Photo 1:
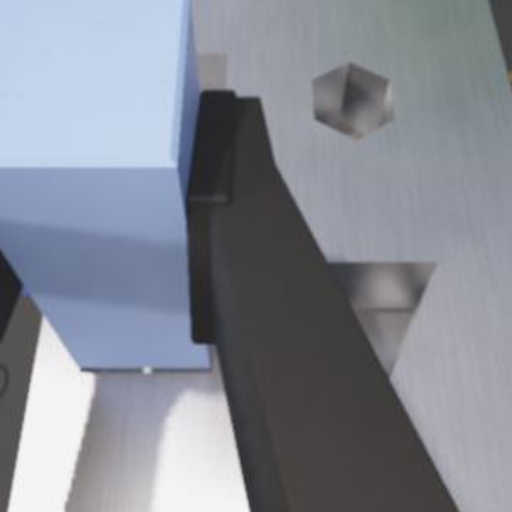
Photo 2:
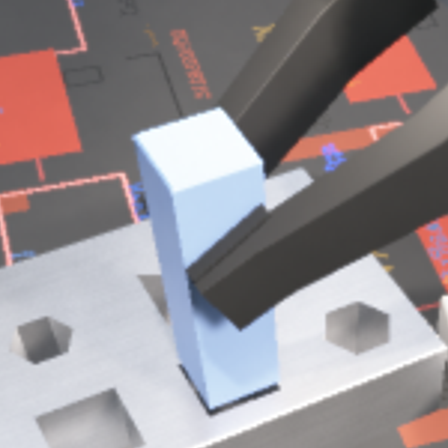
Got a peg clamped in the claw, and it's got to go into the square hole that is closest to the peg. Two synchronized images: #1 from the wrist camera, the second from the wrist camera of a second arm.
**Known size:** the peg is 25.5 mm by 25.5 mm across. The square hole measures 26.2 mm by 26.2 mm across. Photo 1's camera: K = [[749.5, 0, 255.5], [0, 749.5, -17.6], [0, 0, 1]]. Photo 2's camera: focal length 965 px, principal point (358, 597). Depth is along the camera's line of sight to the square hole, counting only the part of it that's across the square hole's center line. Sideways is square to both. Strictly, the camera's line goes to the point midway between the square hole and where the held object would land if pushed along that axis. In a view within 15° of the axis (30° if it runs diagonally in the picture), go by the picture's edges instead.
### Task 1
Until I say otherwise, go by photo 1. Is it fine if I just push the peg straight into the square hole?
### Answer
Yes. It's lined up and straight, so push it straight in.
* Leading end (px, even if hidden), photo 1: (150, 300)
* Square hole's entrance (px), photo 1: (152, 303)
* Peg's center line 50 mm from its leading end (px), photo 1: (116, 190)
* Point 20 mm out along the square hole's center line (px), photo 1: (140, 268)
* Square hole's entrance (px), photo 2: (229, 377)
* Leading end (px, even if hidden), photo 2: (229, 371)
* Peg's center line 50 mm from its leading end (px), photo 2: (211, 249)
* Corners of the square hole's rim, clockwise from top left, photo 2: (177, 365), (247, 338), (281, 389), (209, 417)
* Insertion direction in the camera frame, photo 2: [-0.02, 0.50, 0.86]
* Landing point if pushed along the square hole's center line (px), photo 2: (230, 377)
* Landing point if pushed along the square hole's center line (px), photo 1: (151, 305)
